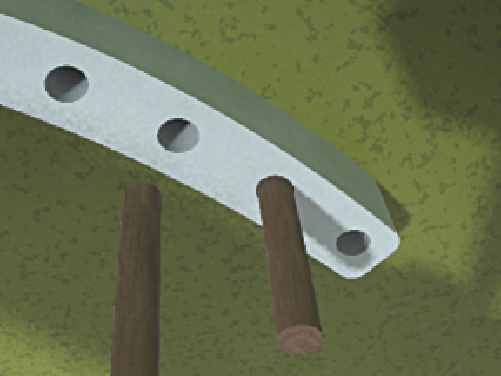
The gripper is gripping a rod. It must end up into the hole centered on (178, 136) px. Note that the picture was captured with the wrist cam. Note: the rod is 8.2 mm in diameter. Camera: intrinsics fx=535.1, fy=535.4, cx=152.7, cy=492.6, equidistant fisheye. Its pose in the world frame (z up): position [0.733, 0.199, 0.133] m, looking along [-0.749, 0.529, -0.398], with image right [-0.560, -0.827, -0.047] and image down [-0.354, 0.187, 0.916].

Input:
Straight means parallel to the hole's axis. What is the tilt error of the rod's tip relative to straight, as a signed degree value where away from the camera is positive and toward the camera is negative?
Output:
-2°
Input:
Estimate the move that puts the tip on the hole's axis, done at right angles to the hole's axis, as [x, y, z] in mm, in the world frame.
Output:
[6.3, -13.0, 0.0]
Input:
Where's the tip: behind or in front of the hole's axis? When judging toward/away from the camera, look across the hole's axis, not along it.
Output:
Behind
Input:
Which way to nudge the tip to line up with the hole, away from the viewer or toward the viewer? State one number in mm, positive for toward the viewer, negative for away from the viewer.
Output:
12.9
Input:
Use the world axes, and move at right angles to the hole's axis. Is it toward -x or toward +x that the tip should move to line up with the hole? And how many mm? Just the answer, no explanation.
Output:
6.3 mm +x
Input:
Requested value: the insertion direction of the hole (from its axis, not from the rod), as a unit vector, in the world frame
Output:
[0.00, 0.00, -1.00]
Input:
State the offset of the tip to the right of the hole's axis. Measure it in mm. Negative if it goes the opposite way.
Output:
-6.5
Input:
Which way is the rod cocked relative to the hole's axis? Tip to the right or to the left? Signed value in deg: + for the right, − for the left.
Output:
-2
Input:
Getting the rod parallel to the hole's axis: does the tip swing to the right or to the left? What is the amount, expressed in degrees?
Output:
2 deg right
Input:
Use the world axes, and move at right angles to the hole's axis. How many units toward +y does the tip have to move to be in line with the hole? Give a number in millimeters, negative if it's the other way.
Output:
-13.0
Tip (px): [142, 197]
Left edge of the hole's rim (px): [156, 134]
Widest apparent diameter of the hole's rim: 43 px
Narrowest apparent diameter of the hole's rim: 35 px
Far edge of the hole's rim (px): [176, 153]
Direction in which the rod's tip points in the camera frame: [0.02, -0.93, 0.36]
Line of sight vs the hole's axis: 28 deg
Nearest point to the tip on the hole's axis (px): [177, 150]
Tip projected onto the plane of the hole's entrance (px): [144, 181]
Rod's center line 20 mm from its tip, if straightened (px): [136, 255]
